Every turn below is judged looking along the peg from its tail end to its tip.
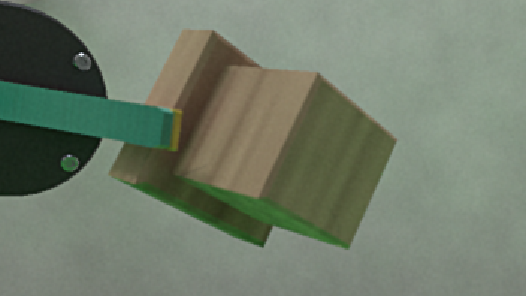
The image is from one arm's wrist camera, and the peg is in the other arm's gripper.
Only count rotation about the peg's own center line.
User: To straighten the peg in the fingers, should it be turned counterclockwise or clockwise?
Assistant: clockwise
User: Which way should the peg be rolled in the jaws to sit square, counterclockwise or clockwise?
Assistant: clockwise
